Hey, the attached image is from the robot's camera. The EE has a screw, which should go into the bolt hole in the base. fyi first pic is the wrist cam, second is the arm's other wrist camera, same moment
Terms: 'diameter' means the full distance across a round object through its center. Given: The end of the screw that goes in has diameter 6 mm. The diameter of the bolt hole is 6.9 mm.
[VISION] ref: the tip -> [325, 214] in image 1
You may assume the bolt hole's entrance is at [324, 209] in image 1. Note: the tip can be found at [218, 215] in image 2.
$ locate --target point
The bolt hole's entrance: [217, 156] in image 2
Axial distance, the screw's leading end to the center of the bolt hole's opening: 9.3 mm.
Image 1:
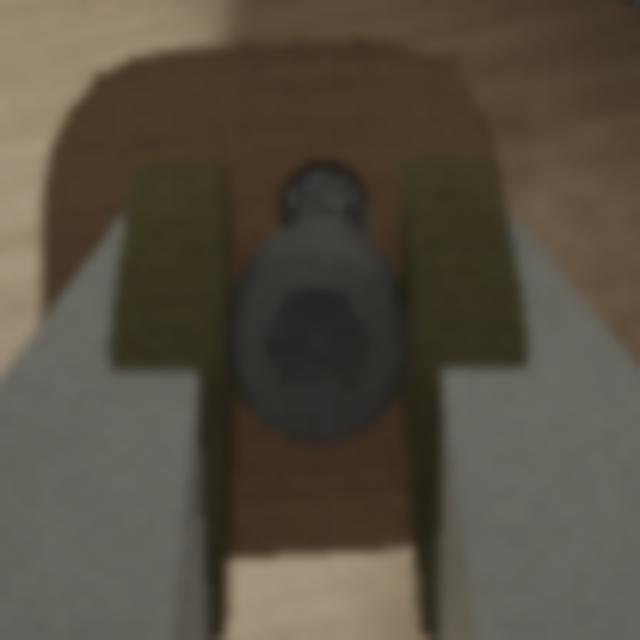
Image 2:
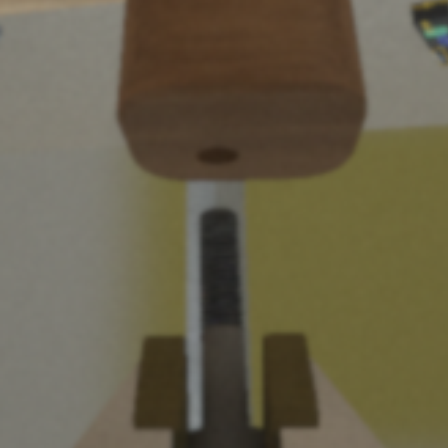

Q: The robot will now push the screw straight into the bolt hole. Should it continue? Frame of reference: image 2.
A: Not yet. Tilt the screw's rear end 9° away from the camera, pivoting on its tip. Then guide it straight in.
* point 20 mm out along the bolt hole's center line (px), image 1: [326, 218]
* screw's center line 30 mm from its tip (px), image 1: [318, 333]
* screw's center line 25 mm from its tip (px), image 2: [225, 410]
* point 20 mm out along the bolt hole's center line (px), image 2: [219, 293]
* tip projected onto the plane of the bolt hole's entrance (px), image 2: [217, 156]
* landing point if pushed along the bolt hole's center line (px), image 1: [324, 210]

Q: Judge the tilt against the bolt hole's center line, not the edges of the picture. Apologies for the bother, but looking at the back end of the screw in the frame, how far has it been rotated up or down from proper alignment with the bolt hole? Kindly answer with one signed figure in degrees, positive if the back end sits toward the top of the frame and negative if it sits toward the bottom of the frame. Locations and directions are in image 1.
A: -9°

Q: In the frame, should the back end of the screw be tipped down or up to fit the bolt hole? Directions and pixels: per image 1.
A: up
